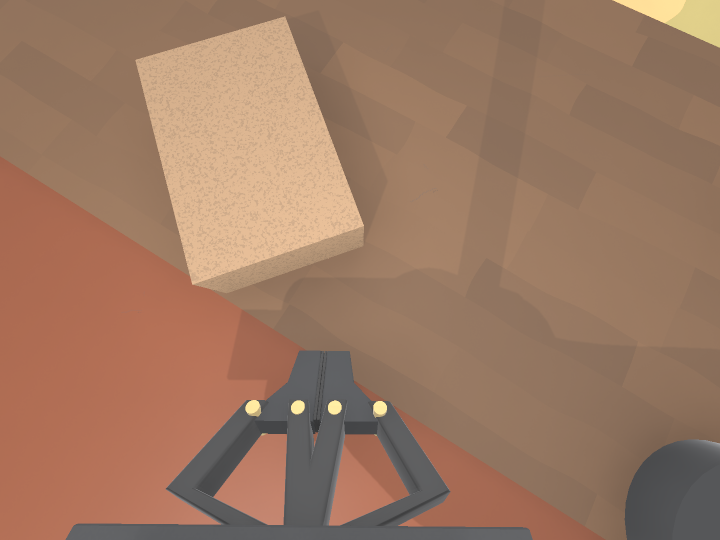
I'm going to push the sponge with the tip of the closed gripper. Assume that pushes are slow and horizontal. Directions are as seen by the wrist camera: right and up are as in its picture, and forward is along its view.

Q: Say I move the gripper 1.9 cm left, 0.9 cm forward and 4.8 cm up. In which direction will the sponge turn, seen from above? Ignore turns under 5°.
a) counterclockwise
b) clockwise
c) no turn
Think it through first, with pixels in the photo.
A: The push goes from (325, 358) to (285, 242).
In the photo, it goes mostly up.
The center of mass is at (255, 157).
The push's line passes through the center of mass.
Pushing up, through the center of mass, slides it with almost no turn.
Answer: c
